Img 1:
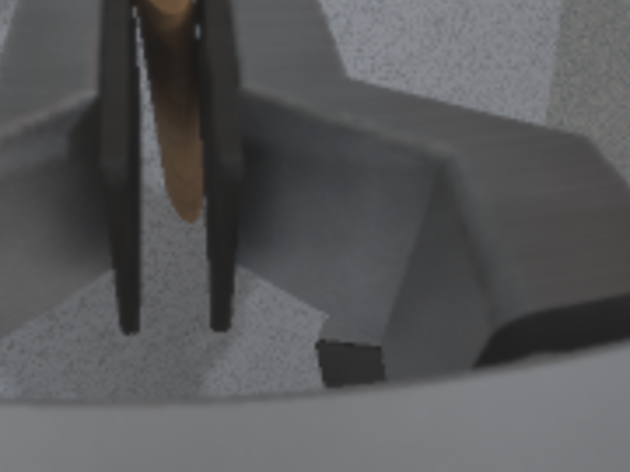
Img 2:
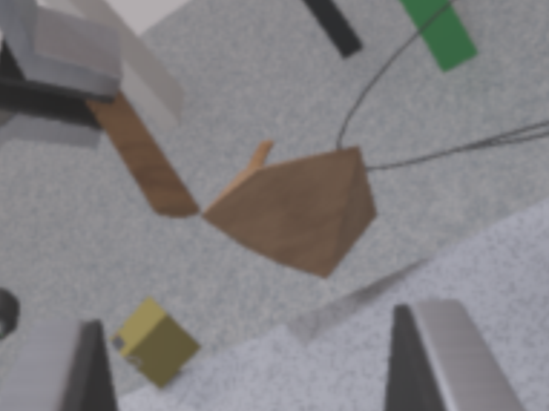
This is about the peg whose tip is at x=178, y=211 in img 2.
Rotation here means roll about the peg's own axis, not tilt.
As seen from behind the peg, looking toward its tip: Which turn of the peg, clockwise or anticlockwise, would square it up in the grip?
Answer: Clockwise

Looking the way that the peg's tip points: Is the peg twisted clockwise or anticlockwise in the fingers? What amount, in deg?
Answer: 11° anticlockwise

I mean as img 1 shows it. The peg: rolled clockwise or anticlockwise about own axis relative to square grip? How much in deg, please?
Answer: 11° anticlockwise

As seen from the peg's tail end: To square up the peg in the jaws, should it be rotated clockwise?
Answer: Yes
